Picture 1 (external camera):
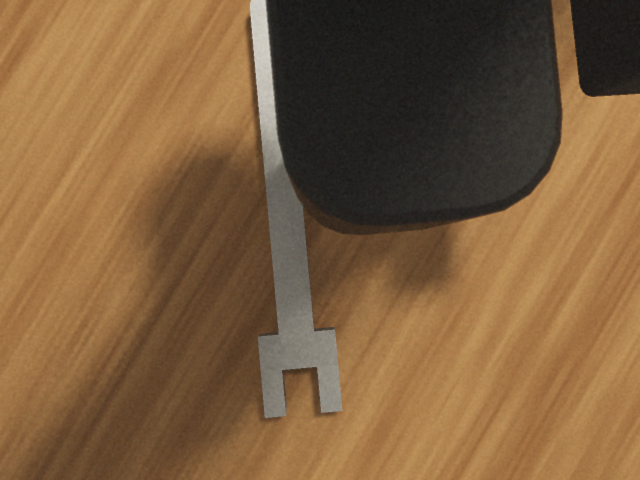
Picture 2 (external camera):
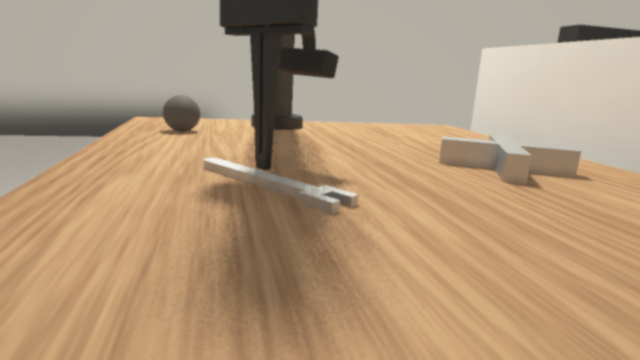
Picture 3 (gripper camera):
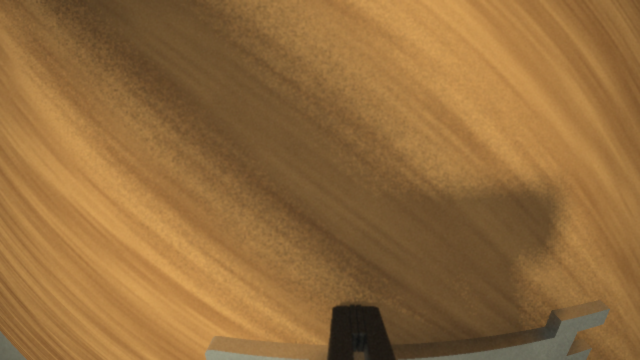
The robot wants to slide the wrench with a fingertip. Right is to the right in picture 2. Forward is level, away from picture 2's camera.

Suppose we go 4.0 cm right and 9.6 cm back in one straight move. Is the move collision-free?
No.
